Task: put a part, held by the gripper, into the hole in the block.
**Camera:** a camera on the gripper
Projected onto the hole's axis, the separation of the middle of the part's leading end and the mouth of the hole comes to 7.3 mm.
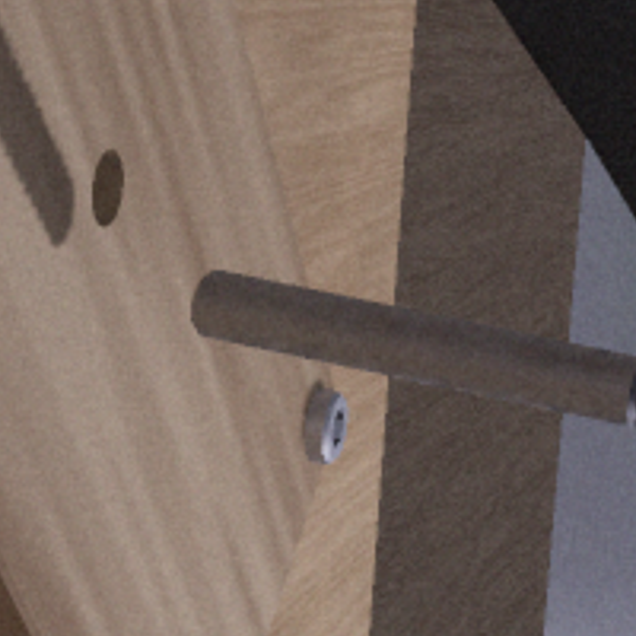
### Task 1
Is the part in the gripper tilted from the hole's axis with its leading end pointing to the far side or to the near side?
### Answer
Far side

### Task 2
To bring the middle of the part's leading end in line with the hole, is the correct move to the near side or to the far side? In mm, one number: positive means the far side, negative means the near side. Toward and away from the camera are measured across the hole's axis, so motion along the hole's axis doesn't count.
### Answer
1.5

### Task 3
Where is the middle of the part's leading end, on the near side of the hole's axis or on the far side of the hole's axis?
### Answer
Near side

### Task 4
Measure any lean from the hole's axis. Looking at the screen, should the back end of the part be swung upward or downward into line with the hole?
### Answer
upward

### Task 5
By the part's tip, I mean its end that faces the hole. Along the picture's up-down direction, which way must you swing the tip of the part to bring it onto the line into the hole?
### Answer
Downward

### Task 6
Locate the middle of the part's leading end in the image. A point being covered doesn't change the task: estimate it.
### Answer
(204, 301)

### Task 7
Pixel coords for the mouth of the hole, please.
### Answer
(107, 187)

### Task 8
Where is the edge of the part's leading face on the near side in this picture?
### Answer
(191, 300)

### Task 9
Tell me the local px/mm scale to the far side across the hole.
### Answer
6.3

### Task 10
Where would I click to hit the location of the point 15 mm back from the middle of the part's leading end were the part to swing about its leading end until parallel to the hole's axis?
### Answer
(448, 328)

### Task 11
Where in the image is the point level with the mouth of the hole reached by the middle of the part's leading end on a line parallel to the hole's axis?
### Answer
(86, 288)
